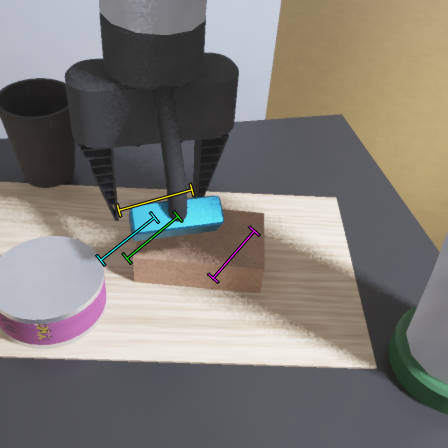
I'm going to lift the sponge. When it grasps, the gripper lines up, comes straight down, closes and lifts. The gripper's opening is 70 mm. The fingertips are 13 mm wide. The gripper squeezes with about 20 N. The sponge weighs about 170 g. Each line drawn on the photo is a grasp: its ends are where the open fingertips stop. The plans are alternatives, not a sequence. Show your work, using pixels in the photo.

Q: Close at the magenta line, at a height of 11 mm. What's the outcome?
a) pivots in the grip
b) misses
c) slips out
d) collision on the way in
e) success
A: Open fingertips: (213, 278) and (254, 231)
Way in: a finger hits the sponge at (262, 218).
Answer: d

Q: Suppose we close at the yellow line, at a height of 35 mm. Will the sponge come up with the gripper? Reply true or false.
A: Open fingertips: (118, 210) and (192, 189)
Way in: clear.
Between the pads: nothing. They close 5 mm short of it.
Answer: false
